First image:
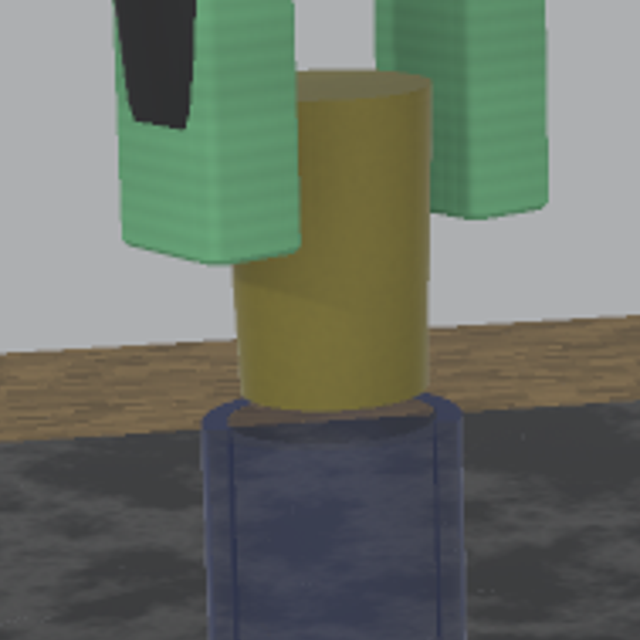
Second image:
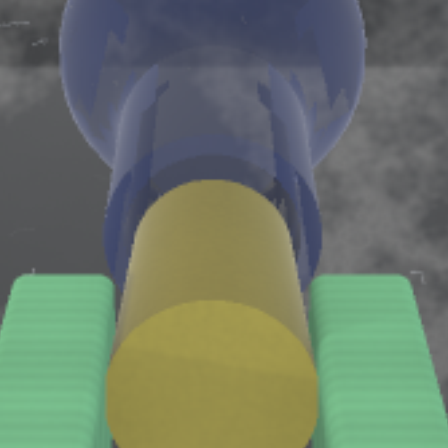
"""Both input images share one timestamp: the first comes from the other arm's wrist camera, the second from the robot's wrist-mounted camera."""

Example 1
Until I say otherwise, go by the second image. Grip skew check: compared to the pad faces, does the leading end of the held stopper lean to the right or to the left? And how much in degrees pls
0°
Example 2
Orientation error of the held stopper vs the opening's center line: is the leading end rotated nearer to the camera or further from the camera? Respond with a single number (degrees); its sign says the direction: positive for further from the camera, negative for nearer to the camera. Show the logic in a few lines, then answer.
Leading end at (212, 253)
20 mm back along its center line: (211, 367)
If it were straight, that would be at (212, 367)
The difference has a component of 0.1 px nearer to the camera
At about 11.18 px/mm, that's 0.1 / 11.18 = 0.0 mm
Its rear end leans asin(0.0 / 20) = 0° that way
Answer: 0
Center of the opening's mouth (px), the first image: (332, 416)
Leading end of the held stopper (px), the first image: (334, 387)
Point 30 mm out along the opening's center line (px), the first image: (321, 48)
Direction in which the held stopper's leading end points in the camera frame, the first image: [0.01, 0.99, 0.17]
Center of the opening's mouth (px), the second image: (212, 237)
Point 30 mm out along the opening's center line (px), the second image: (213, 414)
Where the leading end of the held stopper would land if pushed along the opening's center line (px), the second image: (212, 241)
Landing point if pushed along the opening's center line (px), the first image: (335, 418)
